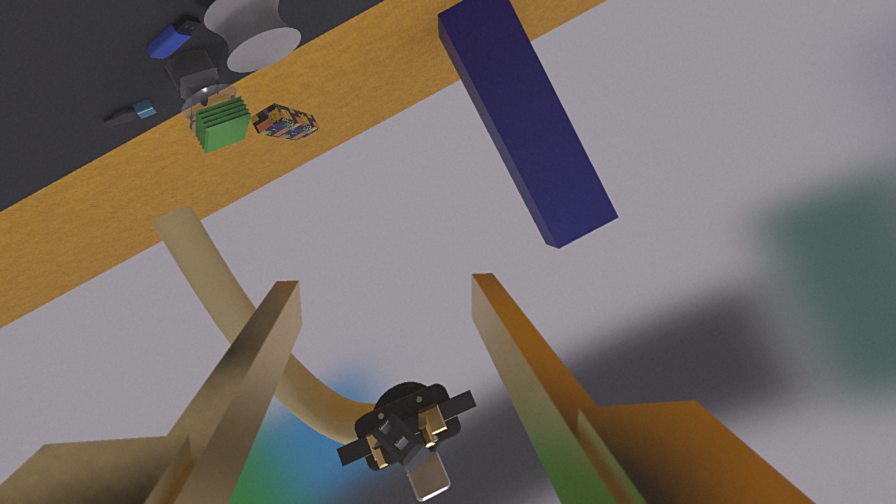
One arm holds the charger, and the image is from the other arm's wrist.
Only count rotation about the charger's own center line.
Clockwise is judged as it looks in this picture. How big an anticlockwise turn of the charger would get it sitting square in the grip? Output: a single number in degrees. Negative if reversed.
-25
